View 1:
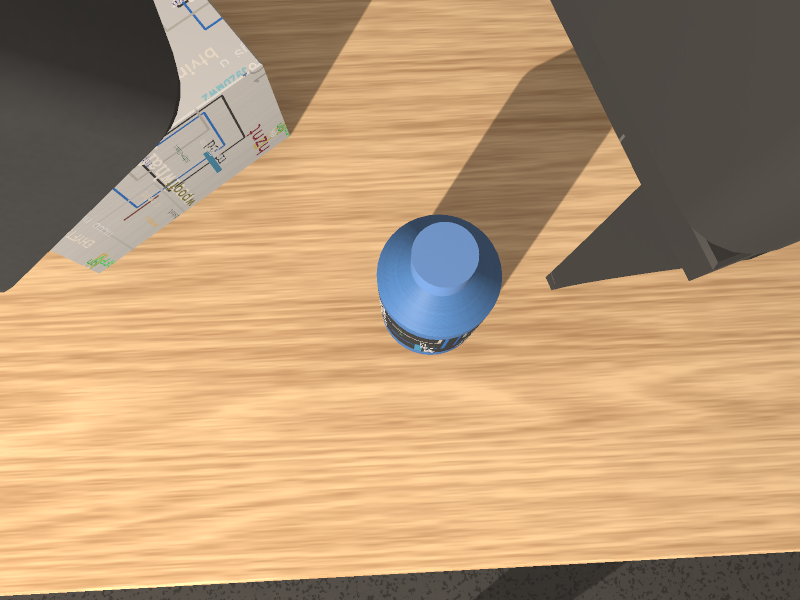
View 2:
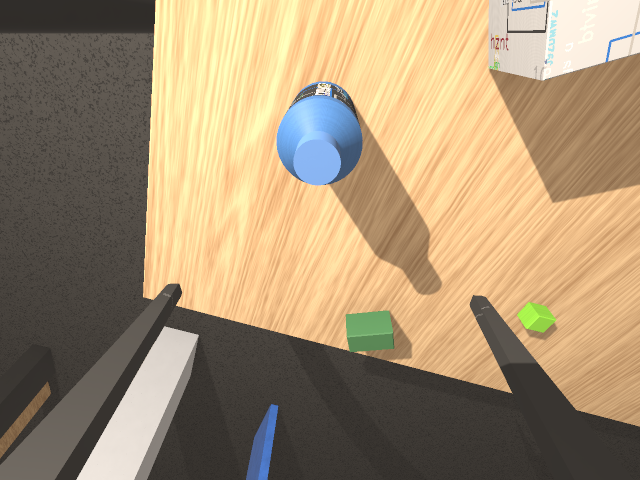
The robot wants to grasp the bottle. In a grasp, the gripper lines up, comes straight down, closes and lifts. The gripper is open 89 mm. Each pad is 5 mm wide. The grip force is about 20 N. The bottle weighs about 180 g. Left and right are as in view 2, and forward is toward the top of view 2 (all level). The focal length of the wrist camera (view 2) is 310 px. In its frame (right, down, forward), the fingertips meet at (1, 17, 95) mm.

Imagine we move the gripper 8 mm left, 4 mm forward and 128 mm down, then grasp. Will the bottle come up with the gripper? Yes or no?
Yes

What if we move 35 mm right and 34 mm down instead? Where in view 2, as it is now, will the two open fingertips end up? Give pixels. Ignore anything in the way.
(301, 232) and (529, 240)

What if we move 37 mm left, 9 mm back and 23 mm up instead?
(17, 368) and (349, 383)
